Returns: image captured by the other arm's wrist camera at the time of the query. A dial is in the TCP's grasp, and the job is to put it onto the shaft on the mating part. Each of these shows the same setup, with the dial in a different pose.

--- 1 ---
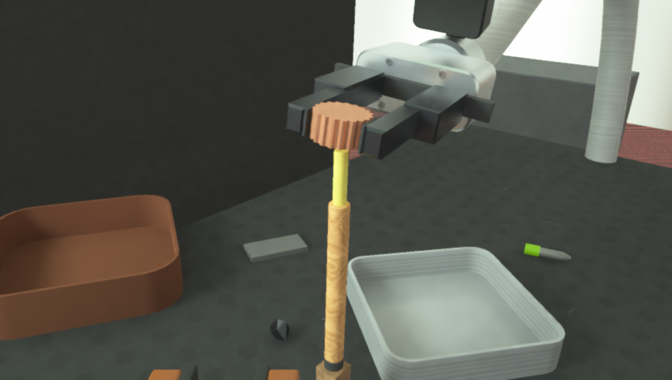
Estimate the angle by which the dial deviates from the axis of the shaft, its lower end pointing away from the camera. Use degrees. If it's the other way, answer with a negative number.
+2.8

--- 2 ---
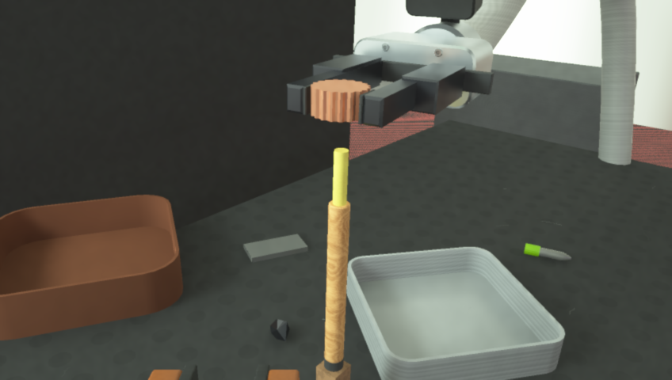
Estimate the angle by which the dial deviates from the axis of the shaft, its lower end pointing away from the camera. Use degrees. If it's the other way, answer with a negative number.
+0.5

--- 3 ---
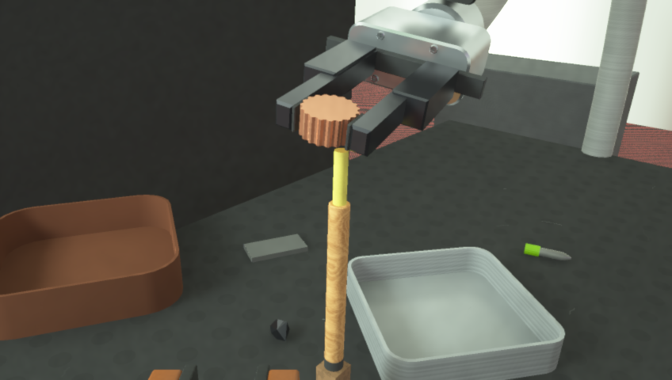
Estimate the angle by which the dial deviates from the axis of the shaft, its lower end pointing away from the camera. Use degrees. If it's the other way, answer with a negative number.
+11.6

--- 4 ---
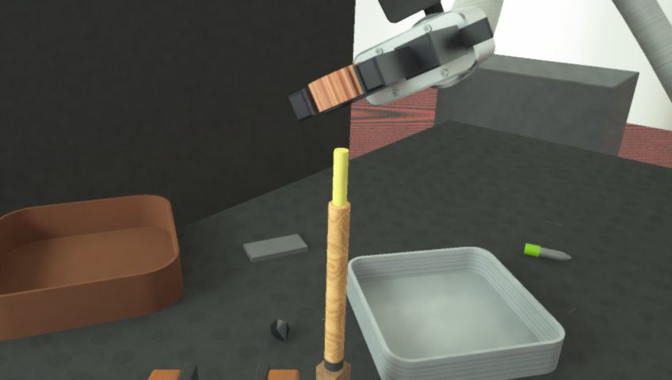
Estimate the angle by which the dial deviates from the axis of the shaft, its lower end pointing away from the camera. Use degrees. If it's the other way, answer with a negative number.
-13.3

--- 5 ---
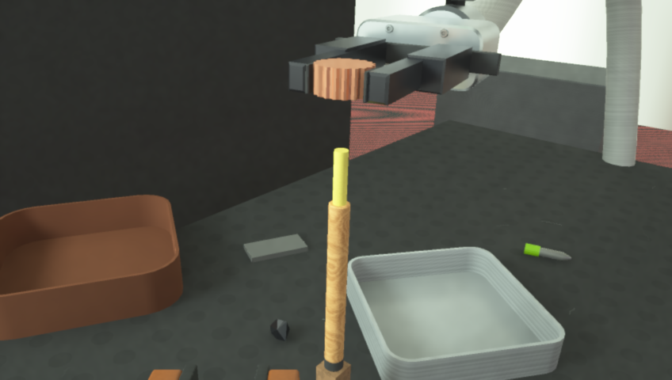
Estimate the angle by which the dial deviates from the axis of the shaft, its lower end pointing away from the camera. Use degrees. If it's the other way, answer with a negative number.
0.0

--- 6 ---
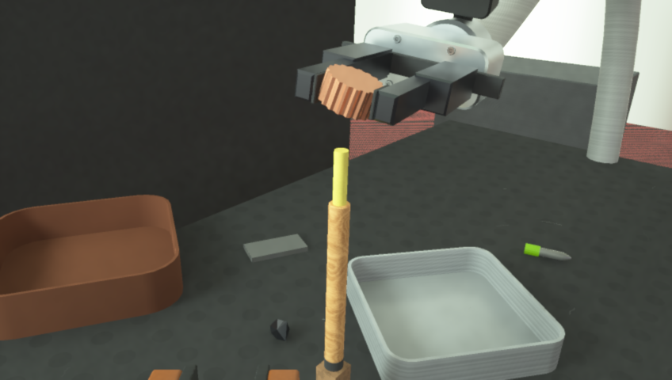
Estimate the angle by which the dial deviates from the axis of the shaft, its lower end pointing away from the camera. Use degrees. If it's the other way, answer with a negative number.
+8.8

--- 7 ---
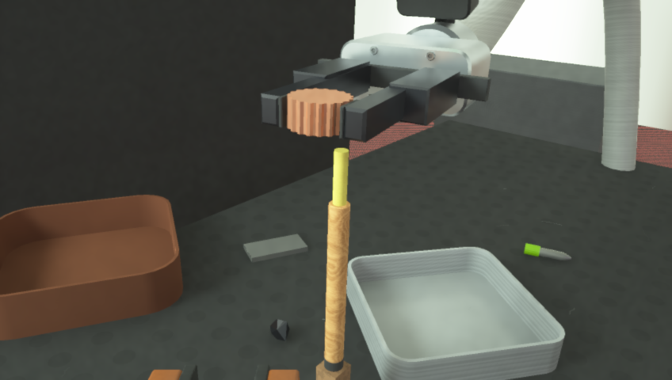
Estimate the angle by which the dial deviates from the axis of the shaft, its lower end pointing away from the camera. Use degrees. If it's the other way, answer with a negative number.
+0.2

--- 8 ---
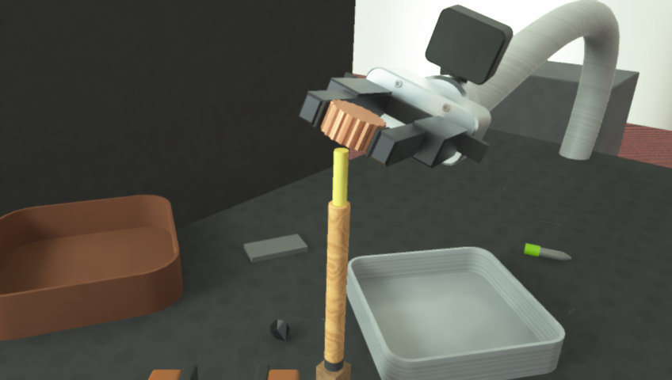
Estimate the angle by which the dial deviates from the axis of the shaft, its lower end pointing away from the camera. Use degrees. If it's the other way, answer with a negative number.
-0.9
